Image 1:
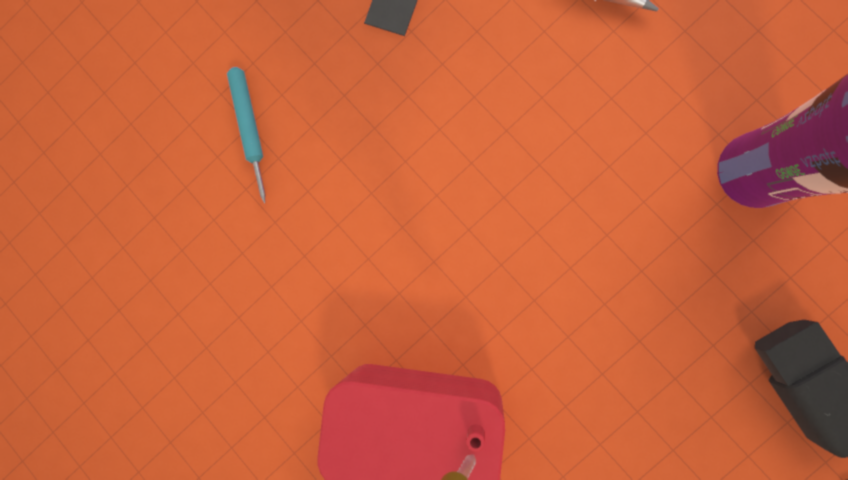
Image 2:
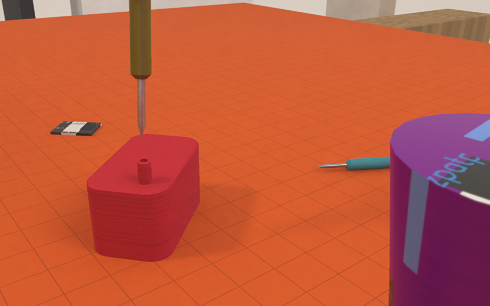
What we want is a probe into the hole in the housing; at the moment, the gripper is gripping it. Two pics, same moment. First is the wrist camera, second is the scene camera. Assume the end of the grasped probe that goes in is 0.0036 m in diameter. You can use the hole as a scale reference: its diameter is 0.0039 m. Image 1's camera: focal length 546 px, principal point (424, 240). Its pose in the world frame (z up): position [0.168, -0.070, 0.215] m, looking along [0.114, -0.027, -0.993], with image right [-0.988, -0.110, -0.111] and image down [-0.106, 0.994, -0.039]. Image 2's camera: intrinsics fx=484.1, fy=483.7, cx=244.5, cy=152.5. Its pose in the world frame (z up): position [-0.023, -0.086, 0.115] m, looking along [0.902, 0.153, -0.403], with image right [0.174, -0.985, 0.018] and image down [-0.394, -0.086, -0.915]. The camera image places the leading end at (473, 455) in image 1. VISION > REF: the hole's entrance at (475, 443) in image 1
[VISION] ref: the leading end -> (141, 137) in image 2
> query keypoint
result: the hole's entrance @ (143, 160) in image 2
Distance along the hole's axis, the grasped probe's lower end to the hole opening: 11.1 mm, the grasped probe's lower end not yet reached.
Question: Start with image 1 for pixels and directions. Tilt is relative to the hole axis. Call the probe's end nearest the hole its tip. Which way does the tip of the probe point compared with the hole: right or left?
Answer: Right

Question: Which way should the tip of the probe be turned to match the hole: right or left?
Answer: Left

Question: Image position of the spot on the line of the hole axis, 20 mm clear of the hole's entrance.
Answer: (474, 464)

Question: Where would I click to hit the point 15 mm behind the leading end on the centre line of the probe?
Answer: (464, 471)

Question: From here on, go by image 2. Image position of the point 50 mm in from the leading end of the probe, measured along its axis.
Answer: (140, 20)

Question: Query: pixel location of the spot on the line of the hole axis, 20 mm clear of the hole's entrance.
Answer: (140, 118)

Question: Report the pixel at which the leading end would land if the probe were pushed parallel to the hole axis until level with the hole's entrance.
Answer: (143, 160)

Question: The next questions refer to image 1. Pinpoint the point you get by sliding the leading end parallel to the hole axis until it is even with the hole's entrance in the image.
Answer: (474, 443)
